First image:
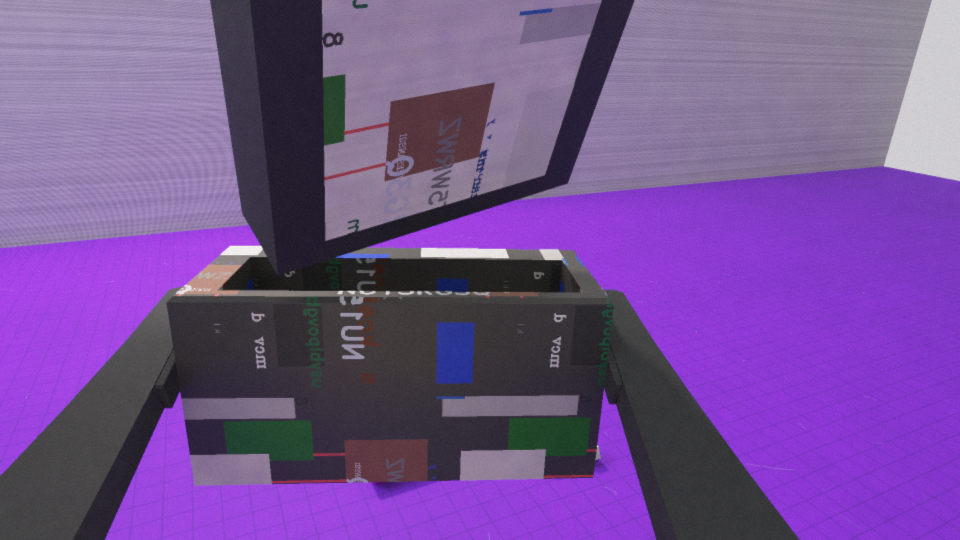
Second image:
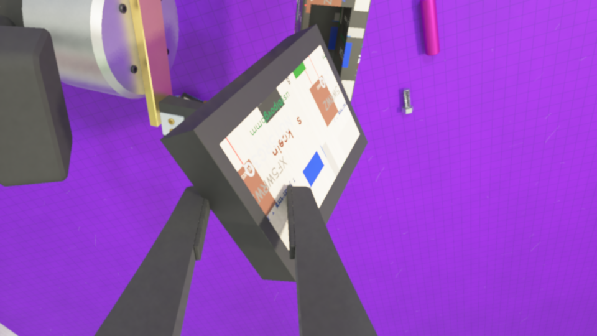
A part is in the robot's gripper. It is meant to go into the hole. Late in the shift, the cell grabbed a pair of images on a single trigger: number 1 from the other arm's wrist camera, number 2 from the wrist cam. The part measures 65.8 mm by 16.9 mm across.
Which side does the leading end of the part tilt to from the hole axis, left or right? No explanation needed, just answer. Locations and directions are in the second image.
right

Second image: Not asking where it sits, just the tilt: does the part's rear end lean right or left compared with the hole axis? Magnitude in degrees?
28 degrees left

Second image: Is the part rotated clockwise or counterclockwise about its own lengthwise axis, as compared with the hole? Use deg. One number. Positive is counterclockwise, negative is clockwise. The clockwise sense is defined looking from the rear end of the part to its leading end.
33

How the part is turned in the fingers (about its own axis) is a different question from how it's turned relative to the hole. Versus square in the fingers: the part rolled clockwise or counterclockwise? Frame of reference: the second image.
counterclockwise

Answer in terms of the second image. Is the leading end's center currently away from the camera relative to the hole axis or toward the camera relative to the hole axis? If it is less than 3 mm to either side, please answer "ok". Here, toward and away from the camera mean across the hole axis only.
away
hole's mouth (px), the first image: [407, 273]
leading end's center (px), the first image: [421, 197]
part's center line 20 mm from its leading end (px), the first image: [433, 111]
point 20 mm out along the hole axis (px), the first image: [406, 177]
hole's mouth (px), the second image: [322, 74]
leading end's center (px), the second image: [329, 91]
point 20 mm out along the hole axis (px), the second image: [326, 90]
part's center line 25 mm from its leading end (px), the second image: [310, 116]
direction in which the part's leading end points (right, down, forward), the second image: [0.41, -0.60, 0.69]
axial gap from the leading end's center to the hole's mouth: 15 mm
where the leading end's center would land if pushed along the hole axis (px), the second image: [326, 79]
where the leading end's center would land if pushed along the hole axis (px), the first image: [421, 269]
